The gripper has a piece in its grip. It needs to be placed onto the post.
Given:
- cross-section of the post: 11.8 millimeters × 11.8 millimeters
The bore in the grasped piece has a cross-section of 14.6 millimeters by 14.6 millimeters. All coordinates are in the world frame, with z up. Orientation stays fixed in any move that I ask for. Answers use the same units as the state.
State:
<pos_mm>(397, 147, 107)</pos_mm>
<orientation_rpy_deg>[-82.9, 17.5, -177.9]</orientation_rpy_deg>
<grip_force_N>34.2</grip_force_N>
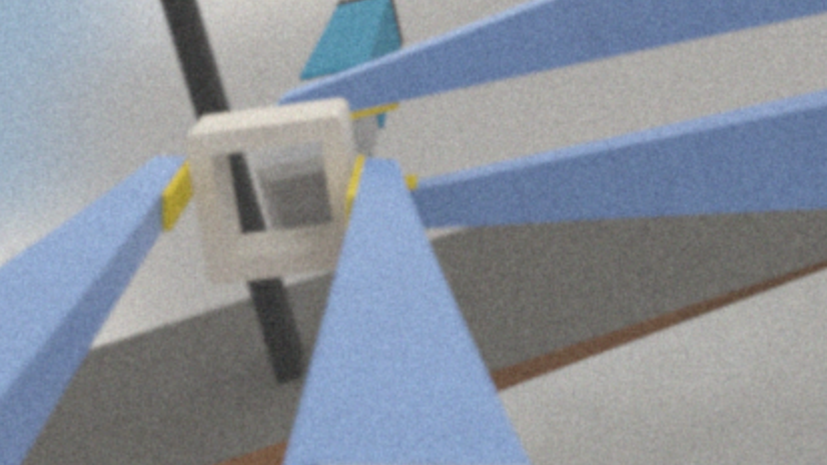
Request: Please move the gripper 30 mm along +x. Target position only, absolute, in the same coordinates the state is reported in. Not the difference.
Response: (427, 147, 107)
